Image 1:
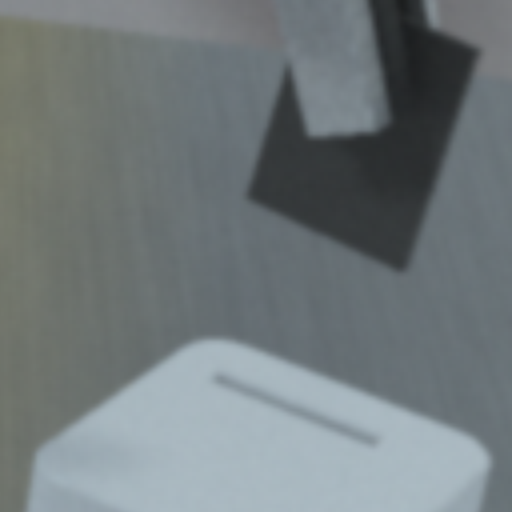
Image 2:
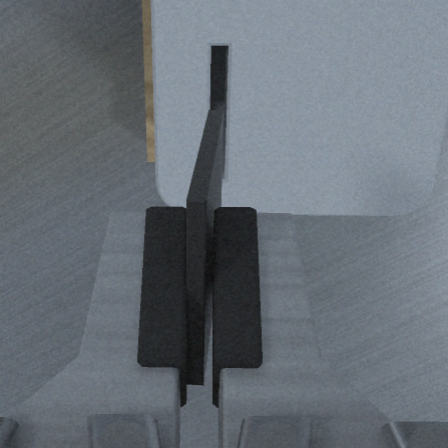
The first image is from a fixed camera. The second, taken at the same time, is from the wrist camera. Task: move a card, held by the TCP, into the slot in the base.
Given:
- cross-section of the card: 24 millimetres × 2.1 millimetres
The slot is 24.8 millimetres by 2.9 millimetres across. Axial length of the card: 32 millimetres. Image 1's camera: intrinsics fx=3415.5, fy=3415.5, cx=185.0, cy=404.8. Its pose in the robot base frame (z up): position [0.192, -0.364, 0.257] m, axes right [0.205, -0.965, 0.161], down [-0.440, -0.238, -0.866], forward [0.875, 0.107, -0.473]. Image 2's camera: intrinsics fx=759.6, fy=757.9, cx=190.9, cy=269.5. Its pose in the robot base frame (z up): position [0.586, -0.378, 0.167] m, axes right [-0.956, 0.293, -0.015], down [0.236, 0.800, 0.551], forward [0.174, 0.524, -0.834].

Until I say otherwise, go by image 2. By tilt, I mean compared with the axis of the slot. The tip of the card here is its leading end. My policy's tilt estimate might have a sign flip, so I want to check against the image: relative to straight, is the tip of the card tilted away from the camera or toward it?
The tip is tilted away from the camera.
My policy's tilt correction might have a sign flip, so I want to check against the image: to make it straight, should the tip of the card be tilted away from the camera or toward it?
The tip should be tilted toward the camera.
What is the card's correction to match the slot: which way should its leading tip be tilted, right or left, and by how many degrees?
Left, 4 degrees
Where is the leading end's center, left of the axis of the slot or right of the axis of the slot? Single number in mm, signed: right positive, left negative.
-1
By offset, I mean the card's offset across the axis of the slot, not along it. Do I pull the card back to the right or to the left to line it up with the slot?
right
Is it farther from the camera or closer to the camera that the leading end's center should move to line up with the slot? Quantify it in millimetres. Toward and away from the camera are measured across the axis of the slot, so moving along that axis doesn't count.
closer, 1 mm
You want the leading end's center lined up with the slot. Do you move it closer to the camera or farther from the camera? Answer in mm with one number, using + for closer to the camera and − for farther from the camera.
1
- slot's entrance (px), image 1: (294, 407)
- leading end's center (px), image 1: (325, 234)
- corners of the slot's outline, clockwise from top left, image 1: (209, 378), (220, 371), (380, 436), (371, 444)
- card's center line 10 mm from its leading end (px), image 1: (347, 166)
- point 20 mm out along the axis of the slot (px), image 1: (321, 276)
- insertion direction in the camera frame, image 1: [-0.16, 0.87, 0.47]
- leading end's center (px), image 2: (214, 188)
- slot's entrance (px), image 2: (218, 117)
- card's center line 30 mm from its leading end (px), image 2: (197, 290)
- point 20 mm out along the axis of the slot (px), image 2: (220, 167)
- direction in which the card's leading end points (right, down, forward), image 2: [0.09, -0.48, 0.87]
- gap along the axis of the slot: 26 mm
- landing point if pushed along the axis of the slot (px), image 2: (213, 121)
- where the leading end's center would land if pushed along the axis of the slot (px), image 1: (291, 402)
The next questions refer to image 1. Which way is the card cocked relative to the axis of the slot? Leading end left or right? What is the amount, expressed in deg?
left, 6 deg
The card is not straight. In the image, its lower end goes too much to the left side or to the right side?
left
